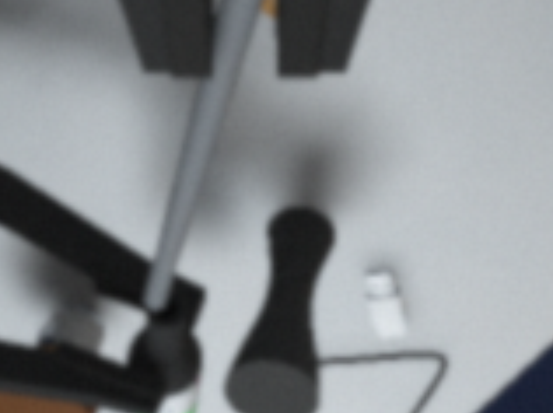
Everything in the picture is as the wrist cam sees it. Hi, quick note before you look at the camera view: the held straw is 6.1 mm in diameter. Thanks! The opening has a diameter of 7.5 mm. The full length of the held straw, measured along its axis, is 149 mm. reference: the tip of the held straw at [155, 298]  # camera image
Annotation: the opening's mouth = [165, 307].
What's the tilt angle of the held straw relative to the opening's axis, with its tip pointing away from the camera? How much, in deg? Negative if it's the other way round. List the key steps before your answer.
Tip at [155, 298]
50 mm back along its center line: [176, 225]
If it were straight, that would be at [153, 220]
The difference has a component of 5.3 px nearer to the camera
At about 3.94 px/mm, that's 5.3 / 3.94 = 1.3 mm
Its back end leans asin(1.3 / 50) = 1° that way, so its tip points further from the camera
So: 1
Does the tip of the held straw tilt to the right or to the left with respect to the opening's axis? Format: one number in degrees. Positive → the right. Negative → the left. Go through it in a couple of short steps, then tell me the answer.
Tip at [155, 298]
50 mm back along its center line: [176, 225]
If it were straight, that would be at [153, 220]
The difference has a component of 22.6 px to the right
At about 4.4 px/mm, that's 22.6 / 4.4 = 5.1 mm
Its back end leans asin(5.1 / 50) = 6° that way, so its tip points to the left
So: -6
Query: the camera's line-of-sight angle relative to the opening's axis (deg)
20°
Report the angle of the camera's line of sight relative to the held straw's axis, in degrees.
20°
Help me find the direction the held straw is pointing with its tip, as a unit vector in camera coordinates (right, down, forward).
[-0.19, 0.40, 0.90]
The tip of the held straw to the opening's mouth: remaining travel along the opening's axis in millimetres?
Unclear at this size: probably 0 to 17 mm. A closer look would settle it.
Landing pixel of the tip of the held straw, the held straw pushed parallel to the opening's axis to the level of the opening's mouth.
[155, 306]
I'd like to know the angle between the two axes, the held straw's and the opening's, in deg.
6°
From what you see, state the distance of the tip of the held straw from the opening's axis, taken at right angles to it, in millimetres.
3.0 mm
